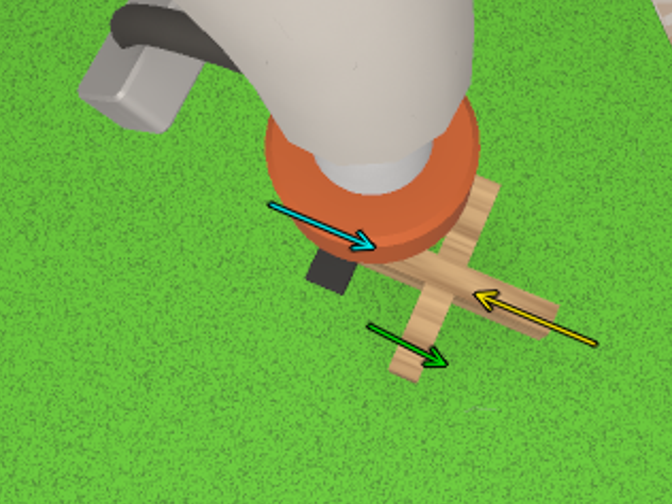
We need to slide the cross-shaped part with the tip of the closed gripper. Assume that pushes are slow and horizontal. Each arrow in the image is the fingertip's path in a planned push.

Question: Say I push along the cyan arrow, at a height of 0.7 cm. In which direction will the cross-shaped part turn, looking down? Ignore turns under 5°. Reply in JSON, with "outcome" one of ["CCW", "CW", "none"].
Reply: {"outcome": "none"}
